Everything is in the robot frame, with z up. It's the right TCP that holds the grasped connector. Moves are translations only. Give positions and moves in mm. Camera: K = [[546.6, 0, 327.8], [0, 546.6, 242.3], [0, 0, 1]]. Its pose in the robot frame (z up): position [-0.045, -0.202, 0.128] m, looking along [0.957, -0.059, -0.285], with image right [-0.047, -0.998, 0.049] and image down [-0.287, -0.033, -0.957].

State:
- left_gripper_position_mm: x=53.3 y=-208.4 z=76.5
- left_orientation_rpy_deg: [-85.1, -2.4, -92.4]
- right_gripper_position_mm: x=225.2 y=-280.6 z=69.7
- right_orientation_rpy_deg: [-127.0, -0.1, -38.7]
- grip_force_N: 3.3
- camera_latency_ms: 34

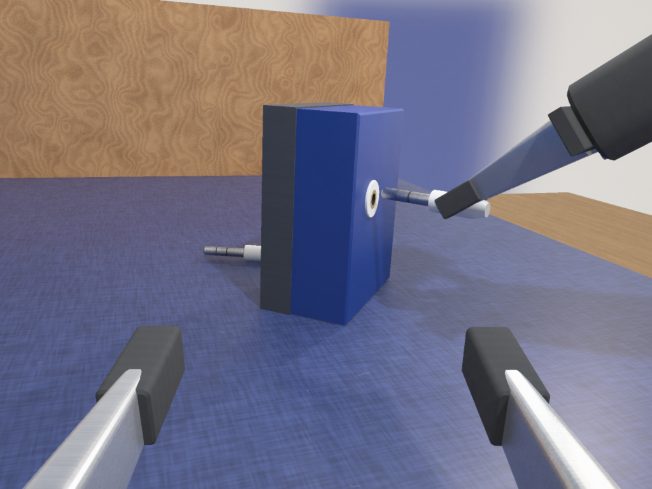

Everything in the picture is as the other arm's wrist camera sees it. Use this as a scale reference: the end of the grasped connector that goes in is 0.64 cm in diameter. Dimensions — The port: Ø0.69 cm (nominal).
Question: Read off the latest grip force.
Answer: 3.3 N

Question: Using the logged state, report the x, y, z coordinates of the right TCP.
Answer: x=225.2 y=-280.6 z=69.7
